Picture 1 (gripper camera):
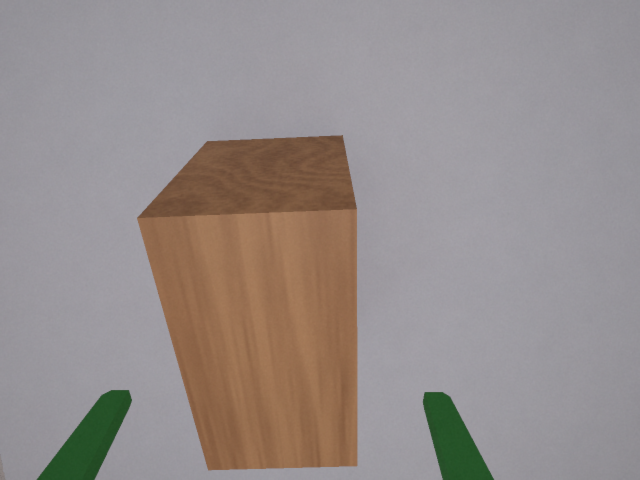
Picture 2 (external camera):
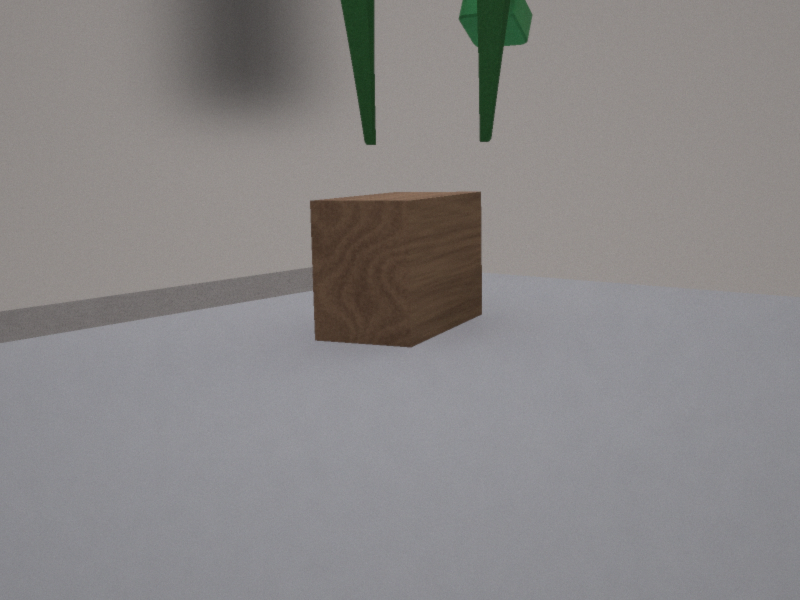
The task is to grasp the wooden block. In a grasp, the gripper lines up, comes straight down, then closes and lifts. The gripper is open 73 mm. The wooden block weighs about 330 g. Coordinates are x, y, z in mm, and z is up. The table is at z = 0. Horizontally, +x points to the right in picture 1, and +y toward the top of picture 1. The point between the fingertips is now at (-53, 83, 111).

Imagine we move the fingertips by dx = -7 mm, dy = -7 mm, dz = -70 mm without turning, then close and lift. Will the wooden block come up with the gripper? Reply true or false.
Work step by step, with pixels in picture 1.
Open fingertips: (187, 268) and (366, 269)
Their height above the table: 41 mm
Way in: clear.
The fingers overlap it by 39 mm from their tips.
Width at the pads: 60 mm
Once gripped, the pads press on it head-on.
Weight: about 330 g
Center of mass: (278, 295), 14 mm horizontally from the middle of where it's gripped
The pads can hold that.
Answer: true

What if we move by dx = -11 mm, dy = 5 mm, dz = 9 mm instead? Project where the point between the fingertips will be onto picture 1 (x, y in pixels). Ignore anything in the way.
(225, 410)

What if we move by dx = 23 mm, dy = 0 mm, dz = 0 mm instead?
(367, 396)

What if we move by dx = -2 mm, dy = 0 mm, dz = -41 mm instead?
(281, 297)
